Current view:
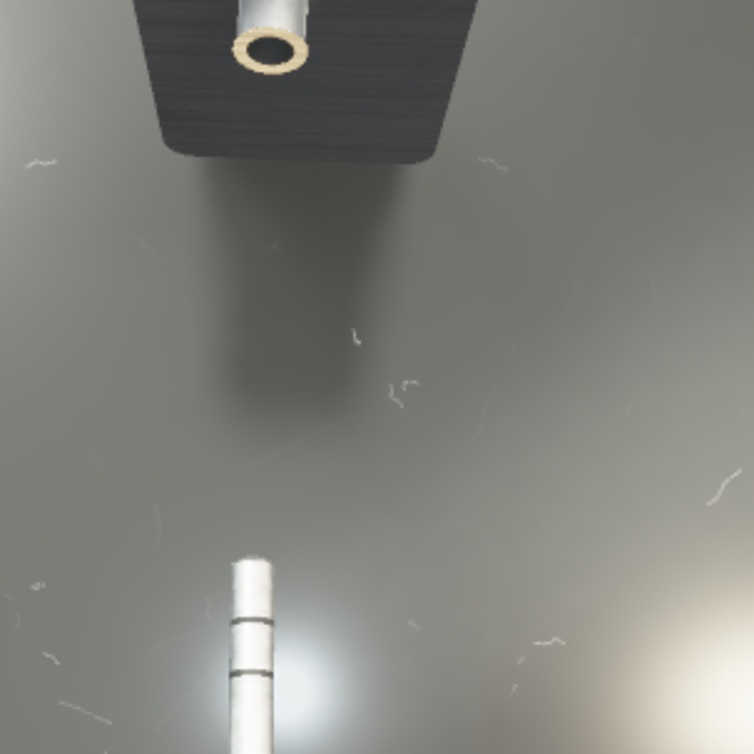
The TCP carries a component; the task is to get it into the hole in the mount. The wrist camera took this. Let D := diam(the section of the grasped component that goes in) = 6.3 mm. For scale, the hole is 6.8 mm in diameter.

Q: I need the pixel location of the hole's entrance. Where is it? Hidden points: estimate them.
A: (270, 50)

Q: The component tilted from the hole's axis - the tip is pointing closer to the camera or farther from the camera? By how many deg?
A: 12 degrees farther

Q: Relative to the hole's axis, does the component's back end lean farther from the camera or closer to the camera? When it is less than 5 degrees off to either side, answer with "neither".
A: Closer

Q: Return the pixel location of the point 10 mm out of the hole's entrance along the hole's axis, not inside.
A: (266, 126)

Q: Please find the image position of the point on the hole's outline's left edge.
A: (246, 49)

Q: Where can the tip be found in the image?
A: (252, 561)

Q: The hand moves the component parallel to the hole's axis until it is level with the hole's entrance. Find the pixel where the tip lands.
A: (280, 51)

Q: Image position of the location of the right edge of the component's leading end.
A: (268, 561)

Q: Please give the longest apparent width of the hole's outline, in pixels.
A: 49

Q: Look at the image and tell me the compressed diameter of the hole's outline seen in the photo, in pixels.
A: 30

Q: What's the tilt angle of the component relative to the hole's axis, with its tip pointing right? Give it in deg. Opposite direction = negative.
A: -2

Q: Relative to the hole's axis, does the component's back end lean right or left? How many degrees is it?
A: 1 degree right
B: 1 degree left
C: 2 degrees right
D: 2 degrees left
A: C

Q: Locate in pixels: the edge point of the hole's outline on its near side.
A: (271, 35)

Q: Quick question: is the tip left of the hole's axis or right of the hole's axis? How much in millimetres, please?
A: 1.4 mm right

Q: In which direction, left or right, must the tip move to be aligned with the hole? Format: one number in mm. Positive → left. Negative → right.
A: +1.4

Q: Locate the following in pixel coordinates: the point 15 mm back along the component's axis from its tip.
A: (251, 663)

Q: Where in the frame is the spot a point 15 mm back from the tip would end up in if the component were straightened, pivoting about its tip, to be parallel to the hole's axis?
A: (247, 666)

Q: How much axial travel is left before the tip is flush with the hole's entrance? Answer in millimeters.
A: 69.8 mm
